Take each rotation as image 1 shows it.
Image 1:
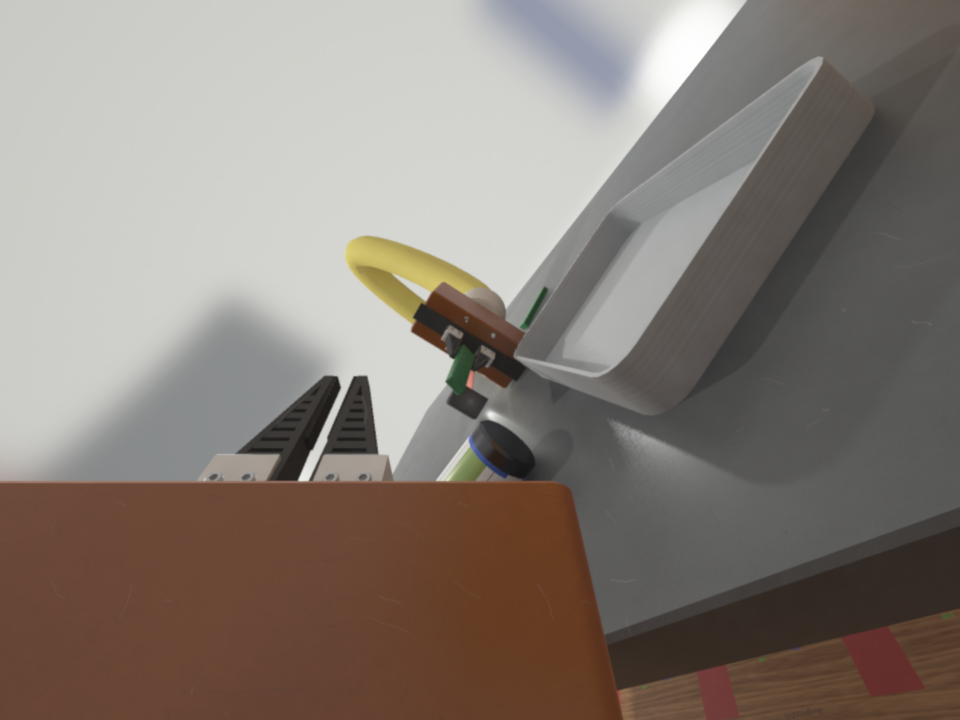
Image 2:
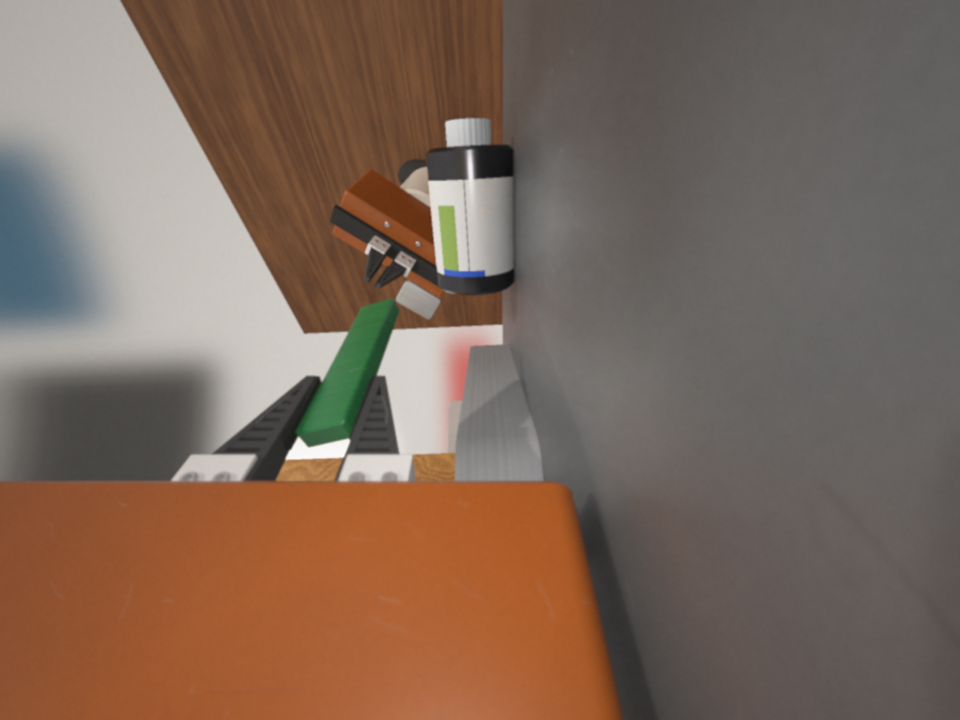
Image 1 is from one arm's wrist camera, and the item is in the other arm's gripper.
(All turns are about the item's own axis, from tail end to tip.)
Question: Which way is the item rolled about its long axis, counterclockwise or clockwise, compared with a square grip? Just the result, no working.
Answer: clockwise
